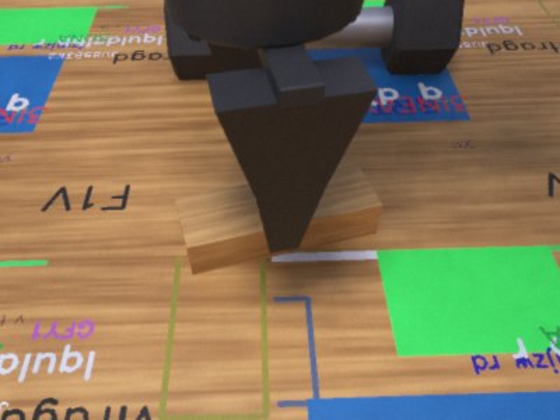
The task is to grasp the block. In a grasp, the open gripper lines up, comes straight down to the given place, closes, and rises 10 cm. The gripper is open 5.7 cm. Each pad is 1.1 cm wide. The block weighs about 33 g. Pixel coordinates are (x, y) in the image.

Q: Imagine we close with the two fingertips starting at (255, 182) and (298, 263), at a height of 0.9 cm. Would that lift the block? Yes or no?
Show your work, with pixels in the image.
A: Way in: clear.
The fingers overlap it by 1.0 cm from their tips.
Width at the pads: 3.2 cm
Once gripped, the pads press on it head-on.
Weight: about 33 g
Center of mass: (277, 216), 0.2 cm horizontally from the middle of where it's gripped
The pads can hold that.
Answer: Yes
